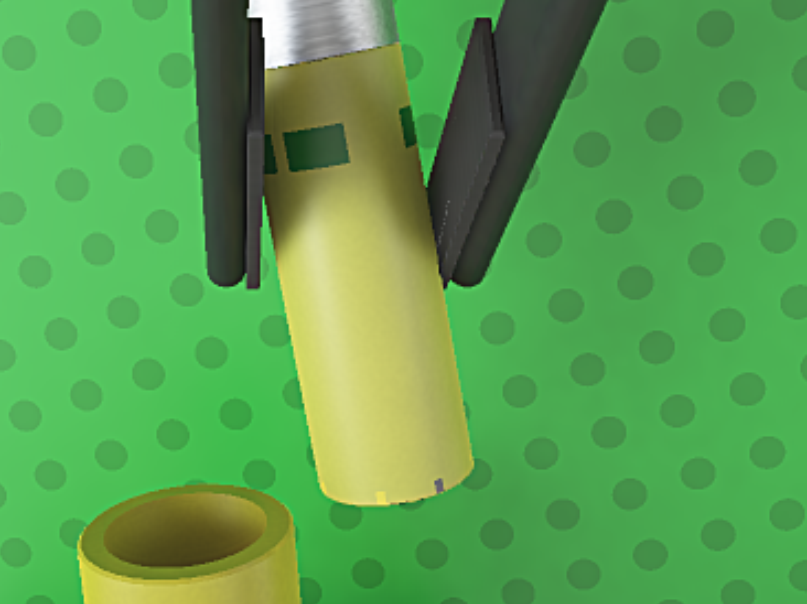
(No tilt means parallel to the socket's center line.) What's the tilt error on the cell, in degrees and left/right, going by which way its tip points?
6° right
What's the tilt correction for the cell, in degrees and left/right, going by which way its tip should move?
6° left
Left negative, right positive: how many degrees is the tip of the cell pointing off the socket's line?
6°
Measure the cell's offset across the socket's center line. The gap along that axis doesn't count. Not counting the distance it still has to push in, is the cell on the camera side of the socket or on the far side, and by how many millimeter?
On the far side, 3.5 mm.
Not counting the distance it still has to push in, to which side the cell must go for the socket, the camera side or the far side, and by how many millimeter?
To the camera side, 3.5 mm.
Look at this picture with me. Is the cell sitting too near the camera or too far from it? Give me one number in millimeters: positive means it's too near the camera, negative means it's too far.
-3.5 mm
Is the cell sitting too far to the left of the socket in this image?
No
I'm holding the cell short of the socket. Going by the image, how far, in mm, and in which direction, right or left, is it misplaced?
25.3 mm, right
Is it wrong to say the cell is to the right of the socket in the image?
No
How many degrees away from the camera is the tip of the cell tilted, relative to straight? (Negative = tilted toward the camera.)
-3°
